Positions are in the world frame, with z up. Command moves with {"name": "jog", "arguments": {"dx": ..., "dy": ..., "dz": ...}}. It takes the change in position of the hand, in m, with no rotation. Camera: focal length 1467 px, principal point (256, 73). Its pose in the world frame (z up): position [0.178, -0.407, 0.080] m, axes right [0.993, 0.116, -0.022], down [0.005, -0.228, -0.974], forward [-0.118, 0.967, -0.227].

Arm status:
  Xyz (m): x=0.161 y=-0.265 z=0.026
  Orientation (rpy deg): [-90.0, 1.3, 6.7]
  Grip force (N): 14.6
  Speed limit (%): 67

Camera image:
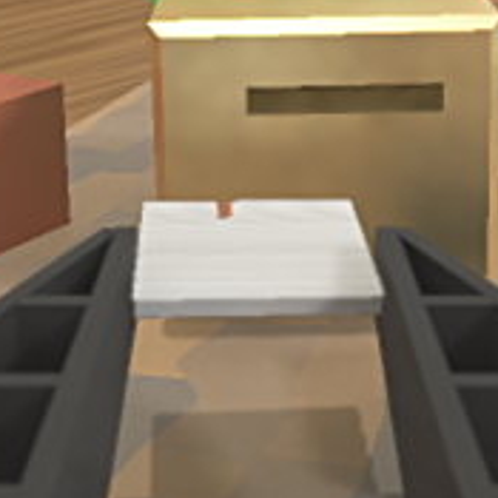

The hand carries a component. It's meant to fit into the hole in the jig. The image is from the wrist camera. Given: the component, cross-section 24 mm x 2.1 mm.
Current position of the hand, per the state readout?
x=0.161 y=-0.265 z=0.026

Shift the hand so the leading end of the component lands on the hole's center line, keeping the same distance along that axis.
{"name": "jog", "arguments": {"dx": 0.013, "dy": 0.001, "dz": 0.007}}
